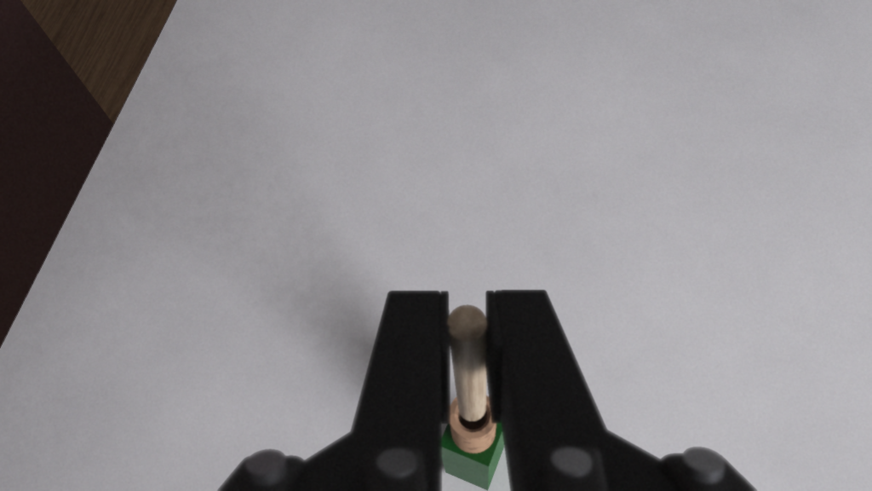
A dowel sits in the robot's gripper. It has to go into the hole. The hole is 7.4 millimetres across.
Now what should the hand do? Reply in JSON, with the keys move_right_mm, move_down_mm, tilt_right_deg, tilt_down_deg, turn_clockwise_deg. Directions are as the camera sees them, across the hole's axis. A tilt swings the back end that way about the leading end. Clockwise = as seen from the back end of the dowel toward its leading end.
{"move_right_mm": 0.0, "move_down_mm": -0.8, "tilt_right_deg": 0, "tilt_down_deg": 0, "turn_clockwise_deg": 0}
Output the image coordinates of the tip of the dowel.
[472, 407]
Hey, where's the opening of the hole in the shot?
[472, 414]
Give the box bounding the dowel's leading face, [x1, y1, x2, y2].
[458, 393, 485, 421]
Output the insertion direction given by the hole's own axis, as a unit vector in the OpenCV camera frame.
[0.06, 0.46, 0.89]
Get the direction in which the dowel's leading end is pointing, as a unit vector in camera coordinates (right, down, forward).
[0.06, 0.45, 0.89]
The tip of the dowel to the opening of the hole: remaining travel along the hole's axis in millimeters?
Can't tell exactly when looking along the axis: probably 0 to 18 mm. A look from the side would help.
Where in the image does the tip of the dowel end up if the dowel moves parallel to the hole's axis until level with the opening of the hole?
[472, 417]
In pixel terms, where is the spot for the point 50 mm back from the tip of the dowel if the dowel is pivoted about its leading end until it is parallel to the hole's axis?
[468, 334]
